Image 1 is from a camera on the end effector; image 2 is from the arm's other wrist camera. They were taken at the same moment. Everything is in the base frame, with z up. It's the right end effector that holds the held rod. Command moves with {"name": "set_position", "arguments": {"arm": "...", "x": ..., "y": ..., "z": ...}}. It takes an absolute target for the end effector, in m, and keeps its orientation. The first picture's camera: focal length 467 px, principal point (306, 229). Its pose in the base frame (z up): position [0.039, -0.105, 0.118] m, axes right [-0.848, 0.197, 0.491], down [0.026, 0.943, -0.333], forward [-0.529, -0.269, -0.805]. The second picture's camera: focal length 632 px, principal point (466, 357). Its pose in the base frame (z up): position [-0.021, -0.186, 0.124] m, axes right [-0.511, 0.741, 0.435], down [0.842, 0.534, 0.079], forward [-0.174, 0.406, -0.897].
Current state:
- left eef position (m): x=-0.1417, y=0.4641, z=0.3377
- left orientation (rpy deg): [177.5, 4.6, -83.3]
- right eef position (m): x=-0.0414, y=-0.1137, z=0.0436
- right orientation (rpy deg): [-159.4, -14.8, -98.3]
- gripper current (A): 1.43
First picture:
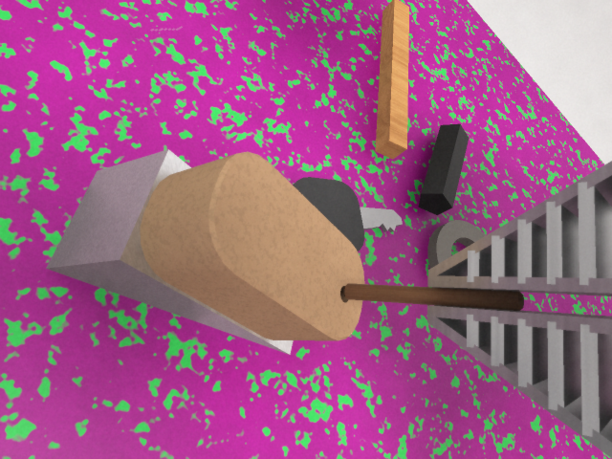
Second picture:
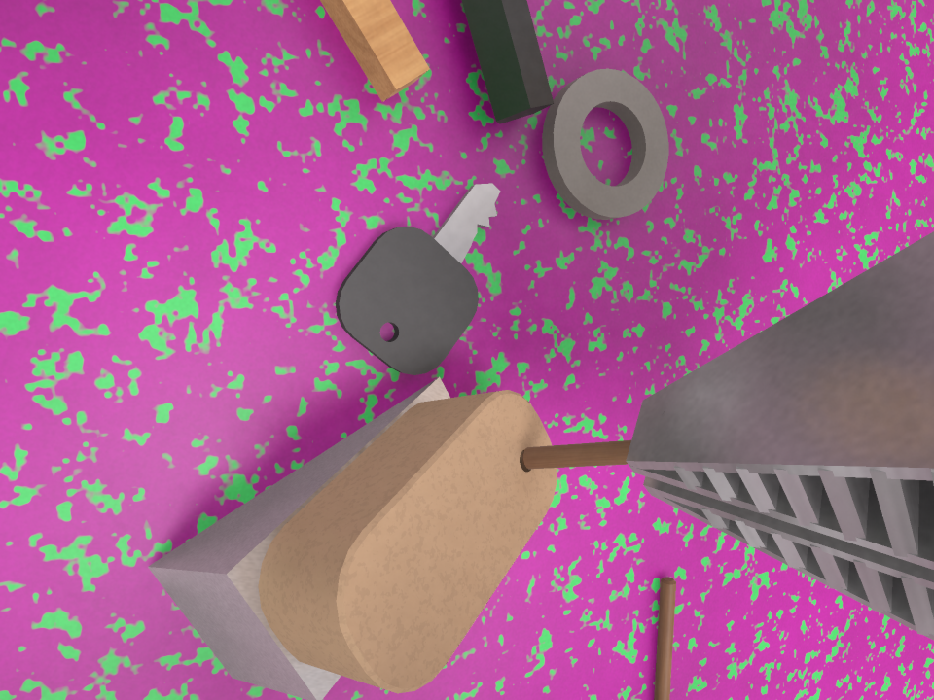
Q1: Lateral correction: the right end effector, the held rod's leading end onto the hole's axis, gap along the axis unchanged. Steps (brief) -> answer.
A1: Now at x=-0.0414, y=-0.1137, z=0.0436
Move by x=0.0001, y=0.0007, z=-0.0001
x: -0.0414 + 0.0001 = -0.0413
y: -0.1137 + 0.0007 = -0.1130
z: 0.0436 - 0.0001 = 0.0435
So: {"name": "set_position", "arguments": {"arm": "right", "x": -0.0413, "y": -0.1130, "z": 0.0435}}
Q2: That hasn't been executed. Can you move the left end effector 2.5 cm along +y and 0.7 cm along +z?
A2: {"name": "set_position", "arguments": {"arm": "left", "x": -0.1417, "y": 0.4891, "z": 0.3447}}
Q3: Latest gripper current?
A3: 1.43 A
